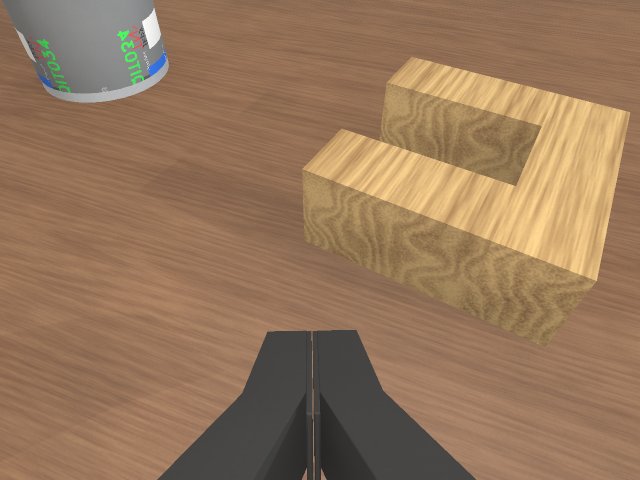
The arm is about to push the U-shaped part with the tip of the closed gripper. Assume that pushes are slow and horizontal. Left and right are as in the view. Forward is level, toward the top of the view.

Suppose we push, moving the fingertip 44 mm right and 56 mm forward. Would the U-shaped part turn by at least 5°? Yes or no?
No

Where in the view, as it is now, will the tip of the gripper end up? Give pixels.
(453, 198)
